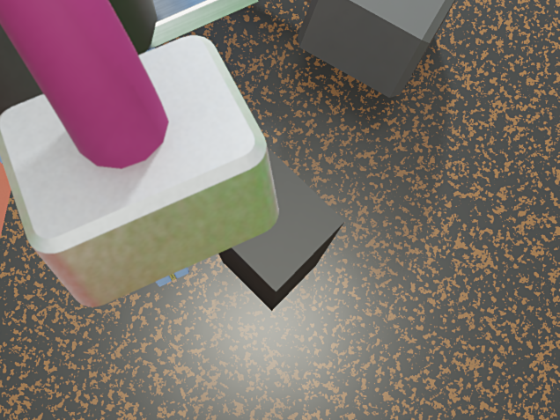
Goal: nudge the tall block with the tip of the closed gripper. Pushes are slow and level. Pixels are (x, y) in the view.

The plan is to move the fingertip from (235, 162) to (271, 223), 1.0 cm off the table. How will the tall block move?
It slides, and turns clockwise by about 15° (seen from above).
